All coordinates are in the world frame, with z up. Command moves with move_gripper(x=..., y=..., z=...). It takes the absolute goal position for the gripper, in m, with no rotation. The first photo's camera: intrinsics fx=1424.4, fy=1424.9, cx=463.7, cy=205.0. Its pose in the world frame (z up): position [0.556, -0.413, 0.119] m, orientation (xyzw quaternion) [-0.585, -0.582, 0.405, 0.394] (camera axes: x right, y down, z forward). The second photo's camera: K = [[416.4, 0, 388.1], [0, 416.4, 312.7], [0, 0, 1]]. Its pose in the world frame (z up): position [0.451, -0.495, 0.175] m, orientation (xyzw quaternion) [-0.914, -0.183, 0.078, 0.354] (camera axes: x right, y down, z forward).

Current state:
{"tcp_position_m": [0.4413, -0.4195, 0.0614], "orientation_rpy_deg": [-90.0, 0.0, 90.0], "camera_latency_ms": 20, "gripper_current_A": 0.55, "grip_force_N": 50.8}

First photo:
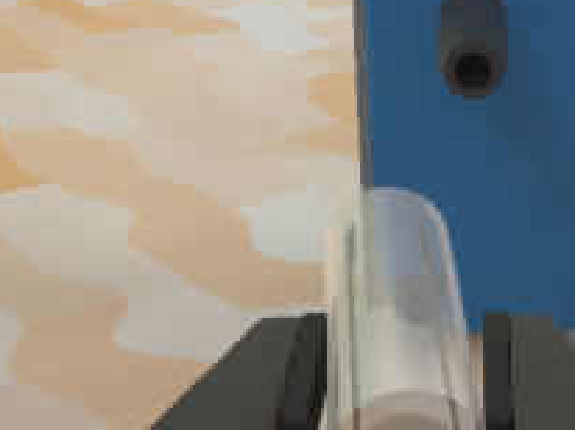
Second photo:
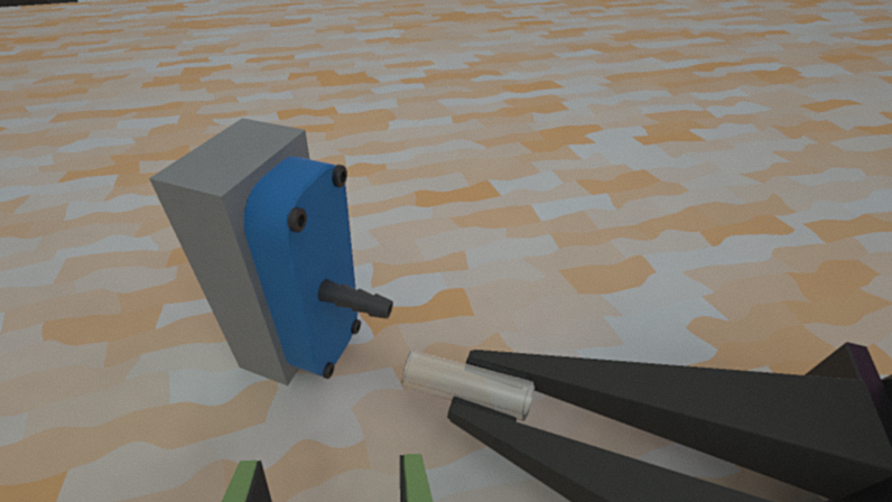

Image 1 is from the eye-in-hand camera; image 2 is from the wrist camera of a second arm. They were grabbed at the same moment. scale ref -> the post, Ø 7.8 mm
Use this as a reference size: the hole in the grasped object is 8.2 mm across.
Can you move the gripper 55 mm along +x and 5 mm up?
move_gripper(x=0.4963, y=-0.4195, z=0.0664)
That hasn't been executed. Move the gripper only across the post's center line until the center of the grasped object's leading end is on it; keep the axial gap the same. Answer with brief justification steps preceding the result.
Now at [0.4413, -0.4195, 0.0614]
Move by [0.0000, 0.0088, 0.0150]
x: 0.4413 + 0.0000 = 0.4413
y: -0.4195 + 0.0088 = -0.4107
z: 0.0614 + 0.0150 = 0.0764
Answer: move_gripper(x=0.4413, y=-0.4107, z=0.0764)
